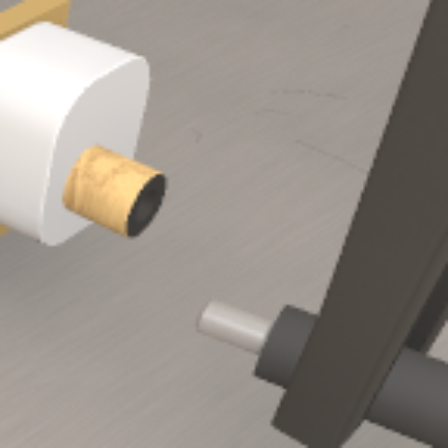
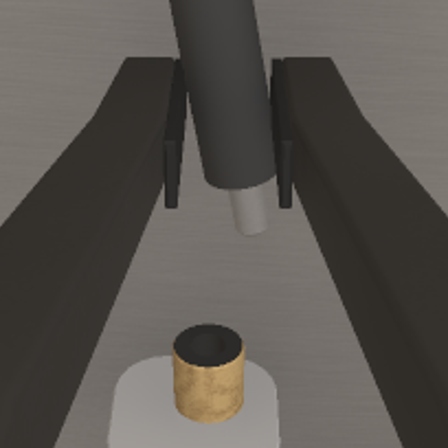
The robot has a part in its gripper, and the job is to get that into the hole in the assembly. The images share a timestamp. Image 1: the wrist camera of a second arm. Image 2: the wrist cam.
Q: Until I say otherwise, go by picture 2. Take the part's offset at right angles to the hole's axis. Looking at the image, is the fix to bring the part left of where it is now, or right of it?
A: The fix is to bring it left.
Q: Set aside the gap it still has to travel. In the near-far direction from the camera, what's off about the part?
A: It's too far from the camera.
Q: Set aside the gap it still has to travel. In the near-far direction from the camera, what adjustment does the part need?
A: Move it nearer the camera.
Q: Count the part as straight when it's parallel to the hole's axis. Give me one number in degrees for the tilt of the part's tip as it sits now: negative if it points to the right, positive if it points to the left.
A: -9°
